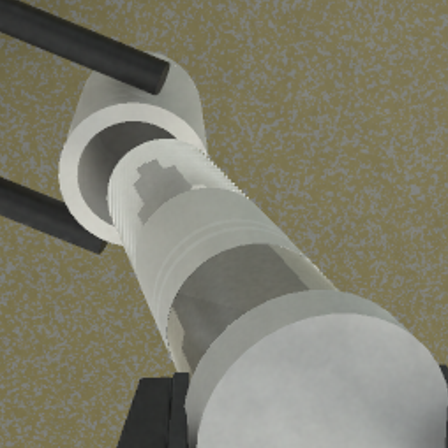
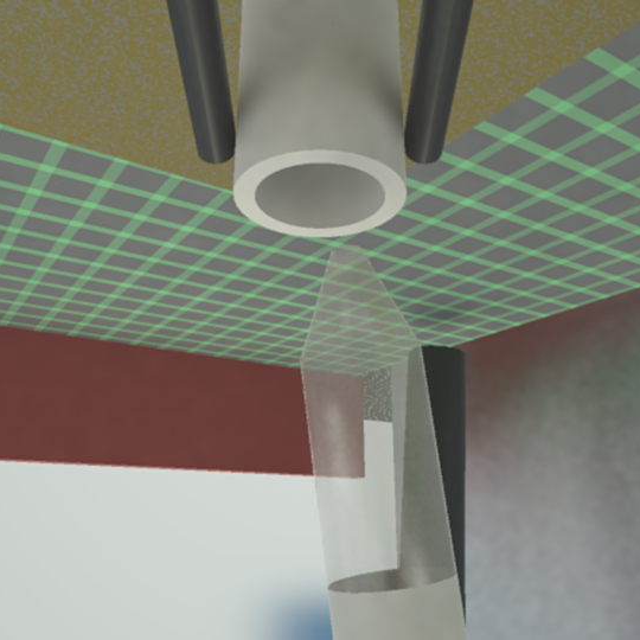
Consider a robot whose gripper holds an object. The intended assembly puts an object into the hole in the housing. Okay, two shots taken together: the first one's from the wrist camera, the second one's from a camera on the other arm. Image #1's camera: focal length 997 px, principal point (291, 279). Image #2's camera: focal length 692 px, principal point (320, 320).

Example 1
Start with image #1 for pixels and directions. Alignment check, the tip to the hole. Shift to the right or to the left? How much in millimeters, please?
Left, 2.8 mm

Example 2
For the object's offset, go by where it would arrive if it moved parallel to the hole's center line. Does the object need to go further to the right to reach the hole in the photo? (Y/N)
N

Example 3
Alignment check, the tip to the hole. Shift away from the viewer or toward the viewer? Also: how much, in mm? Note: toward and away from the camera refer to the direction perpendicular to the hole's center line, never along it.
Away, 4.0 mm

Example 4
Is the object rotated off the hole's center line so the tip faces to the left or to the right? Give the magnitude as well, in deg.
Left, 9°

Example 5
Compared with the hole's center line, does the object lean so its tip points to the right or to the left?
Left

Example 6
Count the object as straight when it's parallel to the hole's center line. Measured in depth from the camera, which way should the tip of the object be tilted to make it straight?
Toward the camera

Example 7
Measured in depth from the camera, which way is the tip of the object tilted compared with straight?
Away from the camera
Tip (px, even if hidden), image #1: (150, 172)
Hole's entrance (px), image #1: (135, 177)
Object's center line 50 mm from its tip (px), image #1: (199, 246)
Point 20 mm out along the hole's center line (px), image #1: (132, 209)
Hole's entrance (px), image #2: (319, 198)
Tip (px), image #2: (345, 249)
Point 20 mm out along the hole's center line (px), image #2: (319, 303)
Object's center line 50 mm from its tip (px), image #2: (386, 544)
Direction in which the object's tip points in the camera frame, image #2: [-0.12, -0.97, 0.21]
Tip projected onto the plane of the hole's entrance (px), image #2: (345, 203)
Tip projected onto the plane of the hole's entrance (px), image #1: (150, 159)
